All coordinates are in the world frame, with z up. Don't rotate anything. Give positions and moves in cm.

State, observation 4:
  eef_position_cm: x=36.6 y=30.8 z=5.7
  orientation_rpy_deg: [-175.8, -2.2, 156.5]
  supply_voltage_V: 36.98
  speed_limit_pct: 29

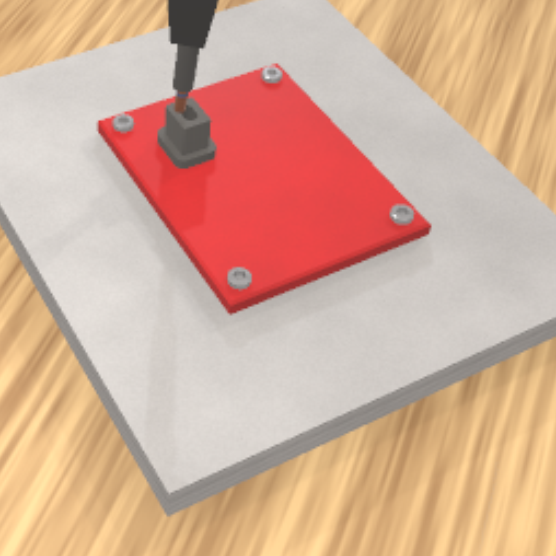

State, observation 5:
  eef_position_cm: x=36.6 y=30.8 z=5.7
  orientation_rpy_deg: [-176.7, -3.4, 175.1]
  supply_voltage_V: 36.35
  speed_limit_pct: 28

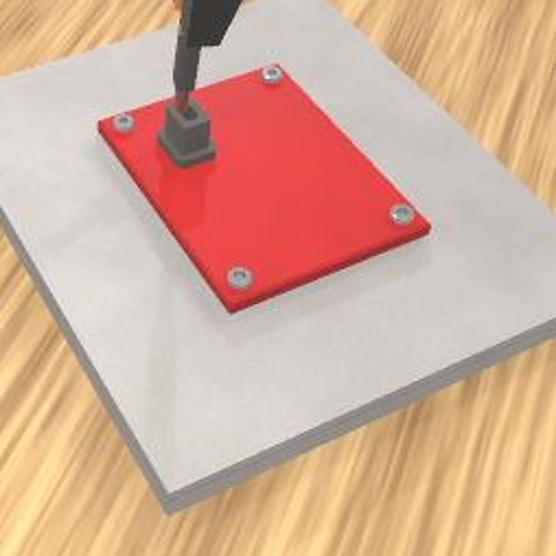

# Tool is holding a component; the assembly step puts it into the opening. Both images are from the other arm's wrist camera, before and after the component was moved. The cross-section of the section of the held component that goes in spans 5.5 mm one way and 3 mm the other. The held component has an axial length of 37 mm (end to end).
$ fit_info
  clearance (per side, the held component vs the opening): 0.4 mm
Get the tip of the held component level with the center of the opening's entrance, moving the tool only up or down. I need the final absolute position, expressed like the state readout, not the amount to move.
x=36.6 y=30.8 z=5.5
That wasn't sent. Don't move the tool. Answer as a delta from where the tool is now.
x=0.0 y=0.0 z=0.0
